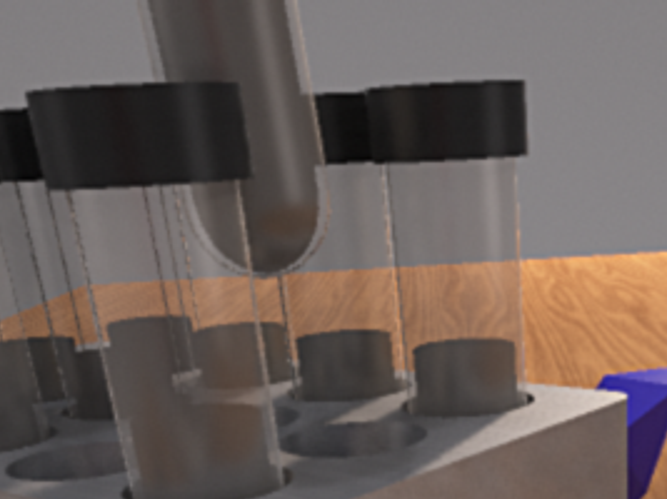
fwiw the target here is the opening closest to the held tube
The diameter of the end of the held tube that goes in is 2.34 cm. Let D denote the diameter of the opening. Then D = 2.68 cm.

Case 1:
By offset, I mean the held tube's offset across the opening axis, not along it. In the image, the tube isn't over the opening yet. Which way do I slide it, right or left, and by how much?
Right, 10 mm
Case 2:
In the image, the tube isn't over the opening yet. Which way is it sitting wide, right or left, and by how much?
Left, 10 mm
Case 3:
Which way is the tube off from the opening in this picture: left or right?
left
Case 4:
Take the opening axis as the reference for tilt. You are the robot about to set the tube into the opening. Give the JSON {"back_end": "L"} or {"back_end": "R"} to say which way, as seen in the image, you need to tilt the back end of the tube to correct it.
{"back_end": "R"}
